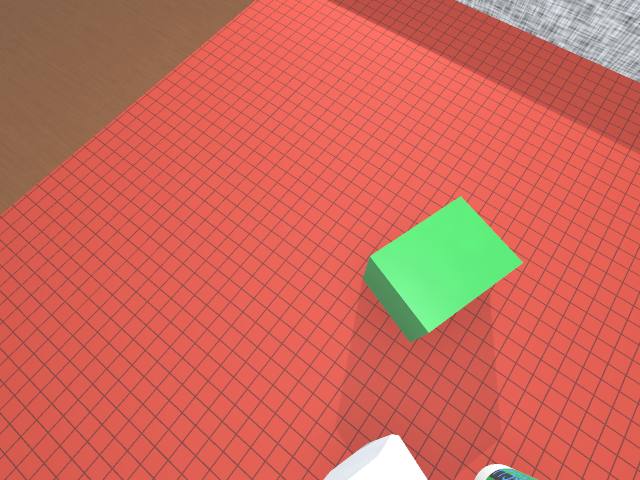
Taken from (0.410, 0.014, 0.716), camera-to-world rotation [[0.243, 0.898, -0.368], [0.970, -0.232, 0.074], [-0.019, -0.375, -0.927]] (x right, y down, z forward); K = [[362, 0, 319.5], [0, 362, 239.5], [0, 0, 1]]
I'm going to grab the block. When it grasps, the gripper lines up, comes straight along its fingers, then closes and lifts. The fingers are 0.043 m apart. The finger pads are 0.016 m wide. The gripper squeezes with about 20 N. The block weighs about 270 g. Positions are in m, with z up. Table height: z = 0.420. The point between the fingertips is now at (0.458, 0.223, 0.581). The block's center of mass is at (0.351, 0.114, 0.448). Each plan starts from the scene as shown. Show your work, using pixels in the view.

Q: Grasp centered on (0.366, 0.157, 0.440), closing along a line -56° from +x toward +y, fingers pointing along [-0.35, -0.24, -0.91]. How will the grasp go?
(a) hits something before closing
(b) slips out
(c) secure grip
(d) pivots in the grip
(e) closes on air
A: Open fingertips: (475, 299) and (504, 259)
Their height above the table: 0.020 m
Way in: a finger hits the block at (479, 293).
Answer: a

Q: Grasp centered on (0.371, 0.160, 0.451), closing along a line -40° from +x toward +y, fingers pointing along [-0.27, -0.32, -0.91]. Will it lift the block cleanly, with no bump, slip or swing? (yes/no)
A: Open fingertips: (495, 306) and (511, 255)
Their height above the table: 0.031 m
Way in: clear.
The fingers overlap it by 0.018 m from their tips.
They meet a corner or a slope.
That's too steep for friction to hold.
Answer: no
